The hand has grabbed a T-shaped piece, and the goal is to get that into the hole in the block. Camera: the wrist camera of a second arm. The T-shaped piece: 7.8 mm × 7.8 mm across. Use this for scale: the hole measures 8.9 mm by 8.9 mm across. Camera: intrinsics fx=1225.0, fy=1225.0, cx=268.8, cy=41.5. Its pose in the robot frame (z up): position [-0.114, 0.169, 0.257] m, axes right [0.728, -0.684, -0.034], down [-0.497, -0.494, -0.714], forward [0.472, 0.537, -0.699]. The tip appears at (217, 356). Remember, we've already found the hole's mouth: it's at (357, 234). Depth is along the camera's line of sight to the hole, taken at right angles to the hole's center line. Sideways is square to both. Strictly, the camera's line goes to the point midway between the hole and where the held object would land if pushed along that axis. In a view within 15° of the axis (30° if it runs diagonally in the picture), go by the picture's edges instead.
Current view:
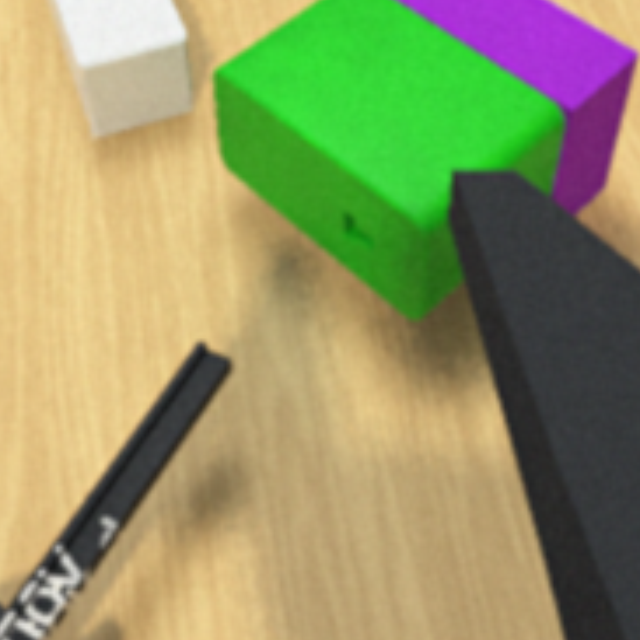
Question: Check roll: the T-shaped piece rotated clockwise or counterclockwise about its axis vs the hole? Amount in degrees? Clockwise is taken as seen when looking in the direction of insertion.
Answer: Unclear from this view: probably between 16.0 deg clockwise and 28.0 deg counterclockwise. I'd look again from closer, or from another side.
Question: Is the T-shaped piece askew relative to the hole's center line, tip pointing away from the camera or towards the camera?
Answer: away
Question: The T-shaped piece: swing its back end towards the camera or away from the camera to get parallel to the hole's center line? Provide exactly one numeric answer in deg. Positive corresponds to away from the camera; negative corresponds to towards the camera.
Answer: +7.6
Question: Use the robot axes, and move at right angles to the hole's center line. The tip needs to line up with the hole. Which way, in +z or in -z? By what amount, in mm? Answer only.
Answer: 1.6 mm +z
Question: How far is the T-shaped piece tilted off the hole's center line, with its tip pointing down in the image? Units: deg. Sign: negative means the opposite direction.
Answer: -14.3
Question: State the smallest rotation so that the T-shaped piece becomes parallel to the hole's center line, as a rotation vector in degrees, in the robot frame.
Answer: [0, 0, -16]
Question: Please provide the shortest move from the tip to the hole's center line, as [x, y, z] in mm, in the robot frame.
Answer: [0.0, 0.5, 1.6]
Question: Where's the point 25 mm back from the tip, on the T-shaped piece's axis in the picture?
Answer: (151, 452)
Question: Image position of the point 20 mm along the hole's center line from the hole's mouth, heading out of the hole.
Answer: (294, 285)
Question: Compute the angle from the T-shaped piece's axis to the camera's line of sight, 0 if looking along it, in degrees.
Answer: 65.6
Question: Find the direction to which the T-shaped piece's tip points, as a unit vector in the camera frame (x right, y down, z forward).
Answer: [0.51, -0.61, 0.61]
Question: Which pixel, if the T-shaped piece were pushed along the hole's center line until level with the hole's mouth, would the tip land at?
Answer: (359, 239)
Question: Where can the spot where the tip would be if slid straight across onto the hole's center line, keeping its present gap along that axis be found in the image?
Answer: (215, 350)
